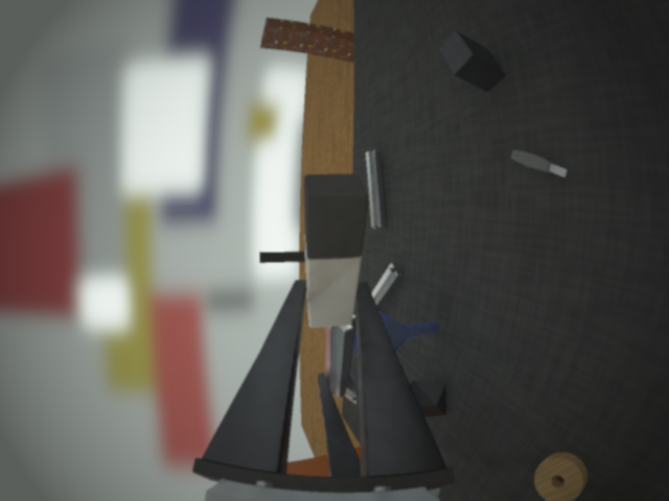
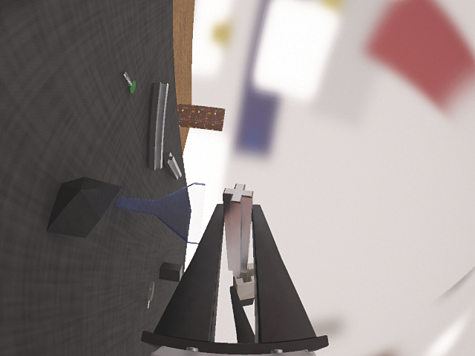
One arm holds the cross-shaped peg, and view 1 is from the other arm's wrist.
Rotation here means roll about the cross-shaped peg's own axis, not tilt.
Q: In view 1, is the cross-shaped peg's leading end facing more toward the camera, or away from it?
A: toward

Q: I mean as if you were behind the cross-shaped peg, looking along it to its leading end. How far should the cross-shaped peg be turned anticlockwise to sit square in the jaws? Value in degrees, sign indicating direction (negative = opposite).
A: 9.4

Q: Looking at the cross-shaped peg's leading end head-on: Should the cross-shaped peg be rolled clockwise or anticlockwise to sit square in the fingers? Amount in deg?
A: clockwise, 9.4°
